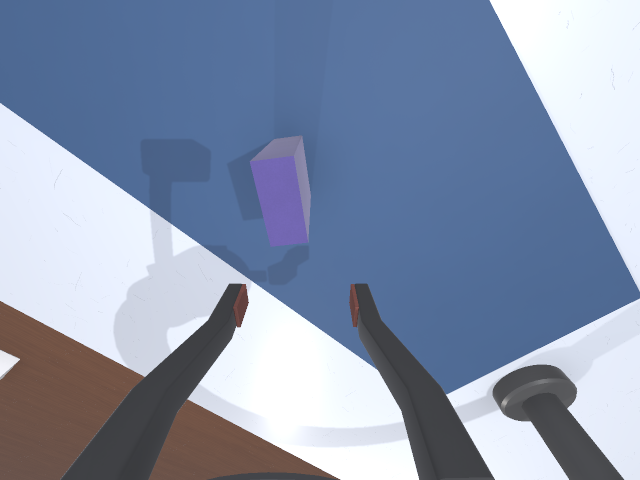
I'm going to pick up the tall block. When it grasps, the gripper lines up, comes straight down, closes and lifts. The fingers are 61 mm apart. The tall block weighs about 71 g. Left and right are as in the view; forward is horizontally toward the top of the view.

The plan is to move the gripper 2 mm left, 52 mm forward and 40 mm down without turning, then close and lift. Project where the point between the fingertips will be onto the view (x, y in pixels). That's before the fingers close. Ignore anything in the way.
(296, 188)

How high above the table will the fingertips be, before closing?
44 mm

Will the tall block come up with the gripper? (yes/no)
yes

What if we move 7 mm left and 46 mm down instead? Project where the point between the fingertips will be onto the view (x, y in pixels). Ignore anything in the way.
(293, 253)

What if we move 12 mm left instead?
(279, 293)

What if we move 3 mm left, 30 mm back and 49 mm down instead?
(300, 282)

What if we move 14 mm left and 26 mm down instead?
(280, 268)

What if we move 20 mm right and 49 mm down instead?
(328, 250)

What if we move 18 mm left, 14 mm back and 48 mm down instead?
(280, 267)

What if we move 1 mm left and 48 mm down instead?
(300, 251)

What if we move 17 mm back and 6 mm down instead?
(300, 307)
